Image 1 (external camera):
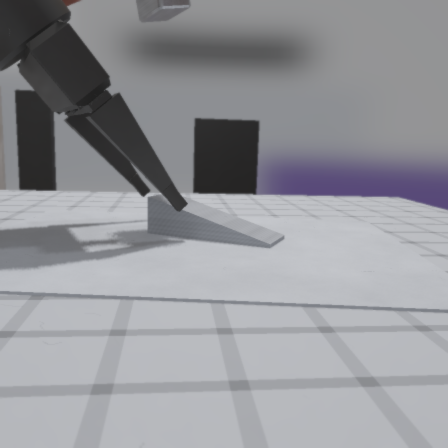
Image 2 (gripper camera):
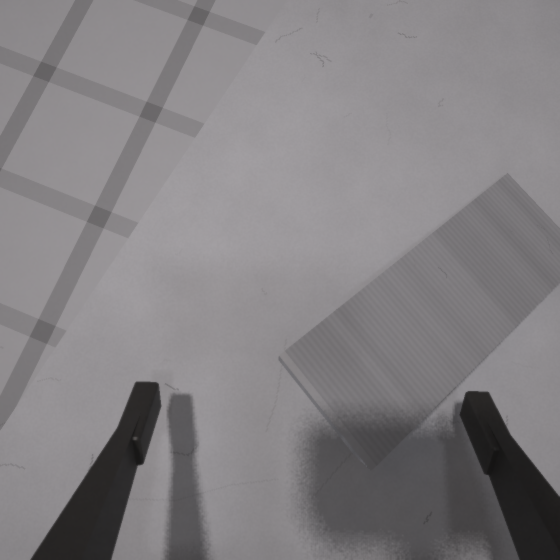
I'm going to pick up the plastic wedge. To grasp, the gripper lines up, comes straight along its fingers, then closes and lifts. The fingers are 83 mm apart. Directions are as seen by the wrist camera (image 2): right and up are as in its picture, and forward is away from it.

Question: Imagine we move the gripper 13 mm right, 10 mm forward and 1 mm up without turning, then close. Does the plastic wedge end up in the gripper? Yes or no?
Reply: No
